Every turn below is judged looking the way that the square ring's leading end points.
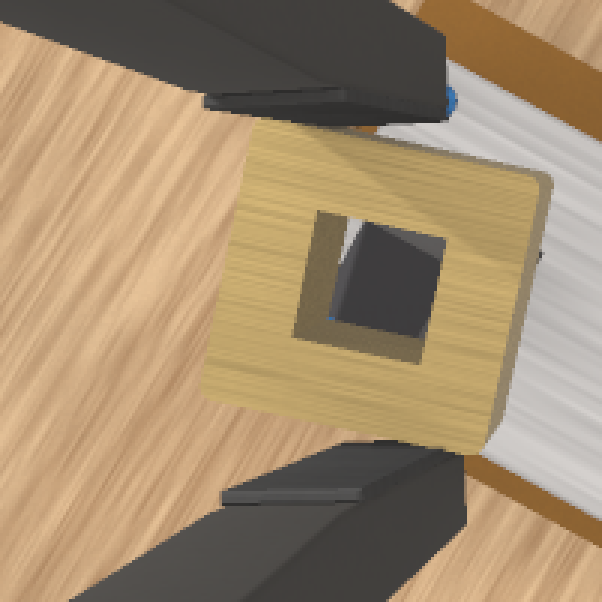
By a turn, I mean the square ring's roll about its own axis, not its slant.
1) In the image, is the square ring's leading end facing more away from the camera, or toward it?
away
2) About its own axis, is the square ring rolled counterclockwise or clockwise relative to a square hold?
clockwise
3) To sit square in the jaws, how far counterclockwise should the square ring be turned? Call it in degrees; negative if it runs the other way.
15
